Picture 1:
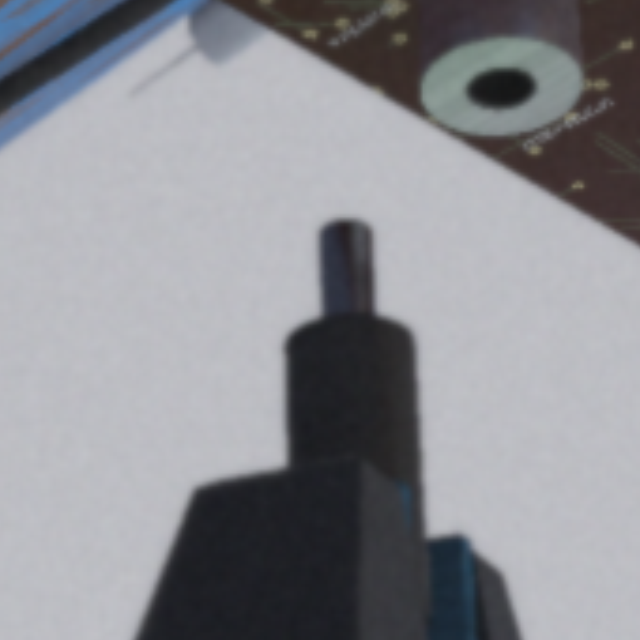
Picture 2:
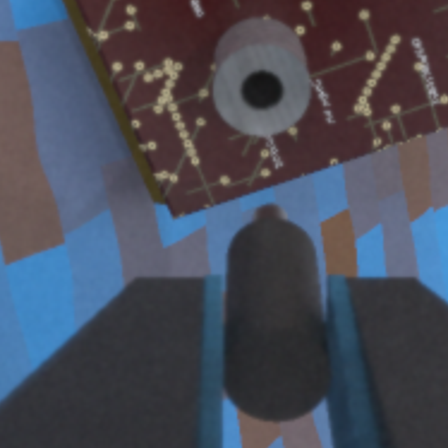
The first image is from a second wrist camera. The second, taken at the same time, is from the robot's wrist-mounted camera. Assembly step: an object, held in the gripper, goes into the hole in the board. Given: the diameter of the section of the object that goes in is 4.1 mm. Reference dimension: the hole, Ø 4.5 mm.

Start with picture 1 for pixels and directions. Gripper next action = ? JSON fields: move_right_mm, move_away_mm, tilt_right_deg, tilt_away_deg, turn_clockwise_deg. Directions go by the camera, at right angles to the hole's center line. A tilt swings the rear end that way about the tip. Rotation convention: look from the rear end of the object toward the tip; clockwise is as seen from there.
{"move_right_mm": 11.2, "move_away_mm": -5.4, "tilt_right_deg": -2, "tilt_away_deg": 2, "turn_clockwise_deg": 0}

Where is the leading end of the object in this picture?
(345, 232)

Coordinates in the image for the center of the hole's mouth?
(501, 89)

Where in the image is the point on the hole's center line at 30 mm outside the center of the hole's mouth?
(517, 493)

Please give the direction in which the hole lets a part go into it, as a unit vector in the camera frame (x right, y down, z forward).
[0.00, -0.96, 0.29]

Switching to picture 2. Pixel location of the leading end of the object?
(269, 219)

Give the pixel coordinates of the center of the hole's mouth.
(261, 90)

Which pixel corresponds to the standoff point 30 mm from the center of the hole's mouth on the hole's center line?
(272, 216)

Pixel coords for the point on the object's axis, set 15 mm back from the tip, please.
(272, 287)

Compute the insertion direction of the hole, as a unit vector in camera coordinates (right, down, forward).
[0.00, -0.38, 0.93]

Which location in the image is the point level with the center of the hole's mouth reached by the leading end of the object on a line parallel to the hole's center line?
(267, 188)

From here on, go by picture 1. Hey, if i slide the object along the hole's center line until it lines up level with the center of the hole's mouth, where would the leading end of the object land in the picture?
(345, 139)
